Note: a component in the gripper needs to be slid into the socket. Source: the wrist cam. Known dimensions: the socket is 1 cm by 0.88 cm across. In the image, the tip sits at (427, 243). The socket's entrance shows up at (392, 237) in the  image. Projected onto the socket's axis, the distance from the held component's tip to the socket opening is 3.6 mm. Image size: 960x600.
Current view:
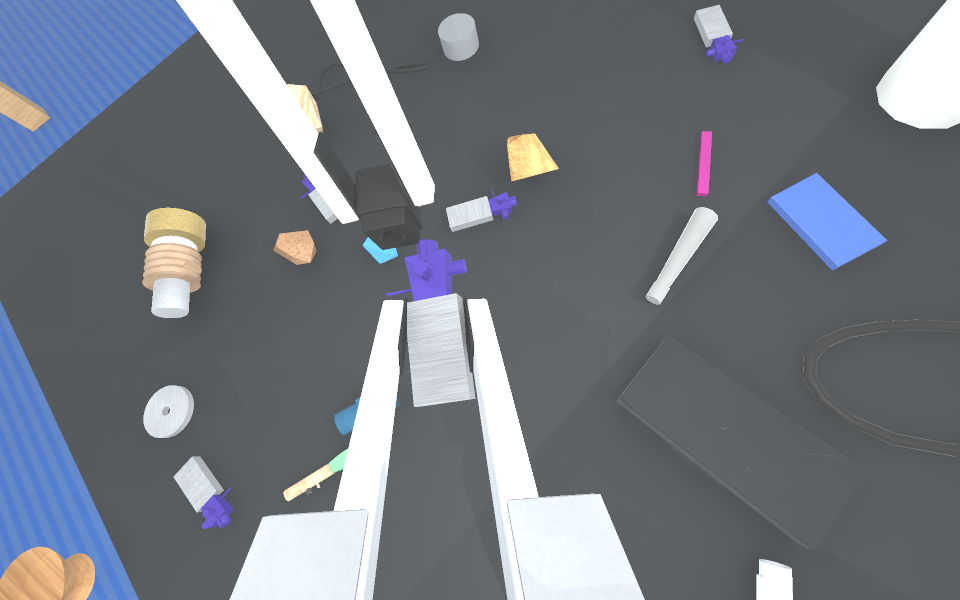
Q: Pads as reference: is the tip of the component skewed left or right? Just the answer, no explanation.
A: left
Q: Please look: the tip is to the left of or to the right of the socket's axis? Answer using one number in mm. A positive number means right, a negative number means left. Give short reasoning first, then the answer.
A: Tip at (427, 243), socket at (392, 237)
Gap along the axis ≈ 3.6 mm
Pushed straight in, it lands at (426, 234)
Its miss has a component of 33.6 px right
Scale that way ≈ 2.72 px/mm
Offset = 33.6 / 2.72 = 12.4 mm
Answer: 12.4
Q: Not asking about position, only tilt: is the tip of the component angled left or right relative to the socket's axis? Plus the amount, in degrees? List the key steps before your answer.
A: Tip at (427, 243)
50 mm back along its center line: (442, 379)
If it were straight, that would be at (439, 379)
The difference has a component of 3.3 px right
At about 2.96 px/mm, that's 3.3 / 2.96 = 1.1 mm
Its back end leans asin(1.1 / 50) = 1° that way, so its tip points left
Answer: left, 1°
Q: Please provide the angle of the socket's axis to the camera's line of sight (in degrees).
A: 65°
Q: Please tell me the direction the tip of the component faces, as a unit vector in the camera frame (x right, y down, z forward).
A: [-0.14, -0.96, 0.24]
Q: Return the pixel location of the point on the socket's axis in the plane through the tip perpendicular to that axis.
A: (393, 246)
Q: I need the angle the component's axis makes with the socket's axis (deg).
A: 2°
